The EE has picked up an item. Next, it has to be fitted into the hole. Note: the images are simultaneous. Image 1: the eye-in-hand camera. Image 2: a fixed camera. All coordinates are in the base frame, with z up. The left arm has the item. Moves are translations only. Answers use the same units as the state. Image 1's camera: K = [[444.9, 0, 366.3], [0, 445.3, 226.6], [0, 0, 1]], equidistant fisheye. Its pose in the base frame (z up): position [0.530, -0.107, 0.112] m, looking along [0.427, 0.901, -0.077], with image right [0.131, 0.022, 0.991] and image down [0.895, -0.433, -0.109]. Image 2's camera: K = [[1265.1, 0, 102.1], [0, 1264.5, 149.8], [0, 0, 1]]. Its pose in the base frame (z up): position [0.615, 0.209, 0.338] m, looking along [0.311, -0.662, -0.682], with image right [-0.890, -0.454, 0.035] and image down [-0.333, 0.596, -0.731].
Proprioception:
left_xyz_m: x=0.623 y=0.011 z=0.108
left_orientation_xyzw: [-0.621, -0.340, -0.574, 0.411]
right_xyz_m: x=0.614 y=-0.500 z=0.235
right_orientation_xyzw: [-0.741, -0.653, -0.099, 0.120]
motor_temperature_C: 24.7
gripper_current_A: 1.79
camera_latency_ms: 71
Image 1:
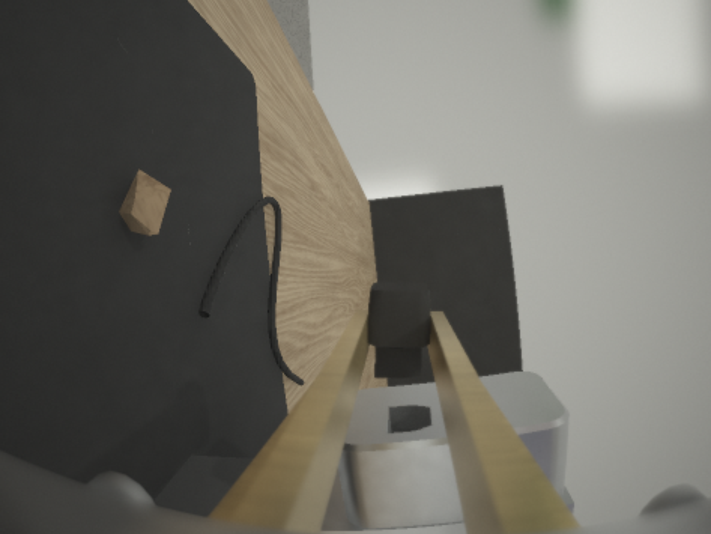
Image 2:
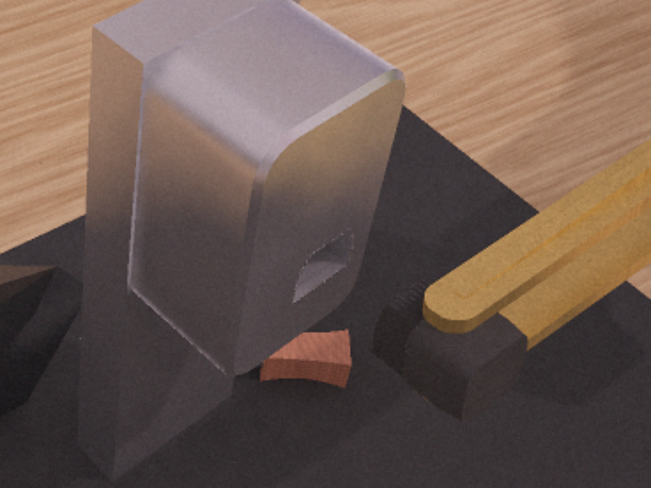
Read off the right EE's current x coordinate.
0.614
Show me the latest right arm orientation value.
[-0.741, -0.653, -0.099, 0.120]
